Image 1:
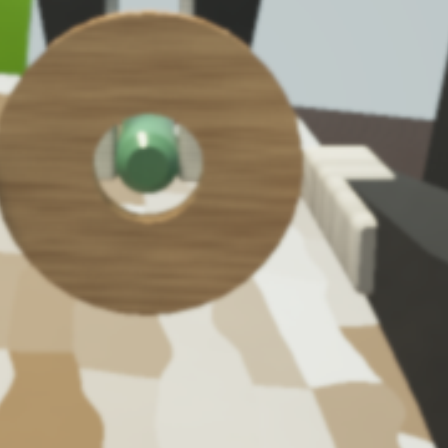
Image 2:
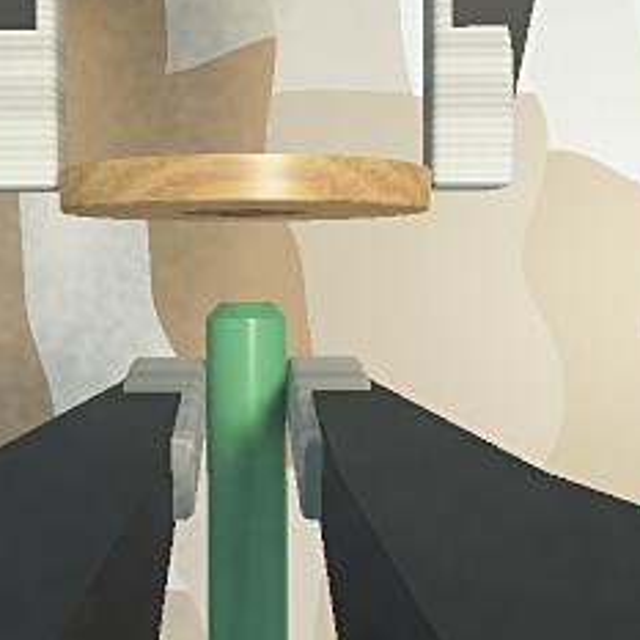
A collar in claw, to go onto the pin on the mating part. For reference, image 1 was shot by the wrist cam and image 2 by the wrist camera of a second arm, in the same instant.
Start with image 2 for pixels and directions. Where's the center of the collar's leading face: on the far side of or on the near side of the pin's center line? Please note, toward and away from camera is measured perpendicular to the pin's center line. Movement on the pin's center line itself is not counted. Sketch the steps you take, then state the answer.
Image 2: leading end at (244, 213), pin at (246, 302)
Image 1: leading end at (148, 161), pin at (147, 166)
Let g be the gap along the axis, d the offset away from image 2's camera, and s the offset to the right in image 2
s ≈ -0.2 mm
In image 2 it looks 12.0 mm out along the axis: 1.0 g + 0.03 d = 12.0
In image 1 it looks -0.8 mm out along the axis: 0.24 g + 0.97 d = -0.8
Solving: g = 12.1 mm, d = -3.8 mm
Answer: near side

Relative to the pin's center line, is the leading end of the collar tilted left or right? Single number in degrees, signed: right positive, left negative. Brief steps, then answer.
Leading end at (244, 213)
10 mm back along its center line: (244, 137)
If it were straight, that would be at (244, 137)
The difference has a component of 0.0 px left
At about 7.49 px/mm, that's 0.0 / 7.49 = 0.0 mm
Its back end leans asin(0.0 / 10) = 0° that way
Answer: 0
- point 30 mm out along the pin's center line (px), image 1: (146, 215)
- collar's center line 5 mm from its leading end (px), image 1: (148, 168)
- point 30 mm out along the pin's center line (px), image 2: (245, 82)
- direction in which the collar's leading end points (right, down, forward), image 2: [0.01, 1.00, 0.06]
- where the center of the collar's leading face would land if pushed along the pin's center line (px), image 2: (245, 303)
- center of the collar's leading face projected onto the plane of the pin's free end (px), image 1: (148, 145)

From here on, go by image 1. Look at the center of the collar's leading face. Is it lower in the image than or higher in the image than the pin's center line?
higher

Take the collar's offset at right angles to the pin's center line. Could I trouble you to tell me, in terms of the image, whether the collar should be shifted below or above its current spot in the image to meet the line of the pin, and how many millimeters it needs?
Below, 3.8 mm
